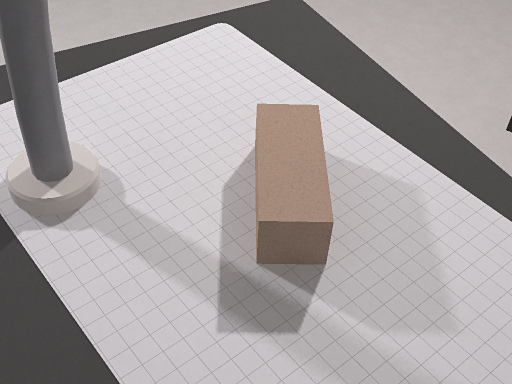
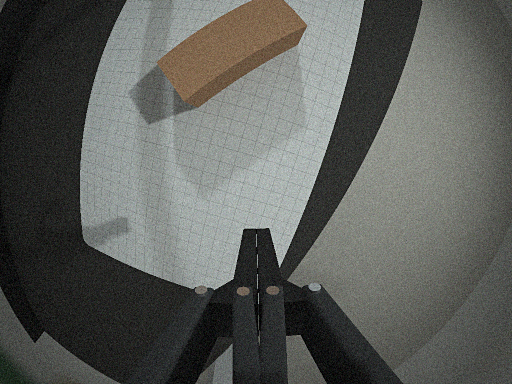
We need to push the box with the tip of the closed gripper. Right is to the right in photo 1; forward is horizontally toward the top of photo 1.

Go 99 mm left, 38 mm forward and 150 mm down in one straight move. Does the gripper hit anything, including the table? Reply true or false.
false
